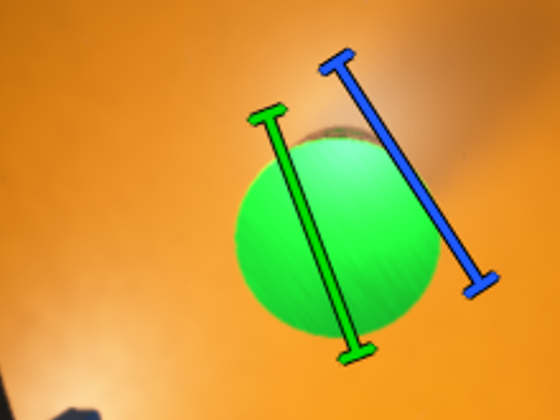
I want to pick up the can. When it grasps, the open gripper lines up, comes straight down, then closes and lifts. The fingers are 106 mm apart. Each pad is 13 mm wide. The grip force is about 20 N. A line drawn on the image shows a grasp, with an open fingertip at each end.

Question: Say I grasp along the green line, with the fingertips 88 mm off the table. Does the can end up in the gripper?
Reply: Yes
